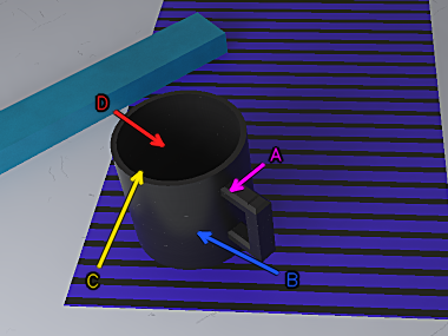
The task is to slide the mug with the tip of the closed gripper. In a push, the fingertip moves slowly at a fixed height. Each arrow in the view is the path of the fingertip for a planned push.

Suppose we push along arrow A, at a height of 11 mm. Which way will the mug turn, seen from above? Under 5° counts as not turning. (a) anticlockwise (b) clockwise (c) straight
c

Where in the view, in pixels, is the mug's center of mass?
(196, 191)

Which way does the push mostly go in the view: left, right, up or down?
left

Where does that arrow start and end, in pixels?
From (263, 164) to (231, 189)
